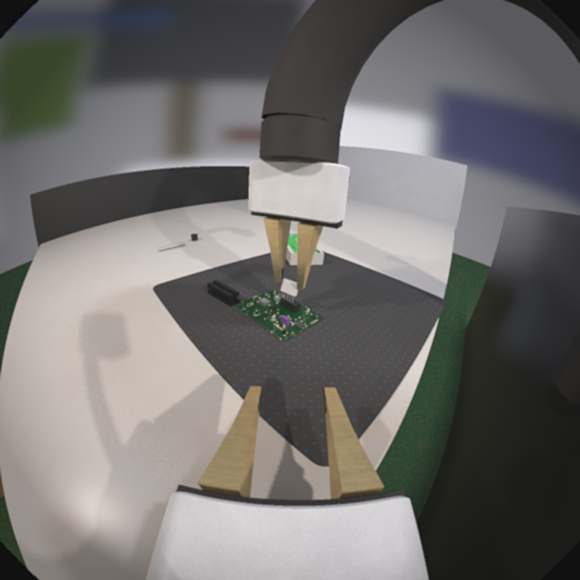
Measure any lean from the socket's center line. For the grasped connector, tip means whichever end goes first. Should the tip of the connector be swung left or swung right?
It should be swung right.
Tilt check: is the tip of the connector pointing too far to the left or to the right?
left
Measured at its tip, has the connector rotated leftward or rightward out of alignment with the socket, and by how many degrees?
Leftward, 8°
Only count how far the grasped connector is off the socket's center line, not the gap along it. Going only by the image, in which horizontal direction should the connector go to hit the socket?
Rightward
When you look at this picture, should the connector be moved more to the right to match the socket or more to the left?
right
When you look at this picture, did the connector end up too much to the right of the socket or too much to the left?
left
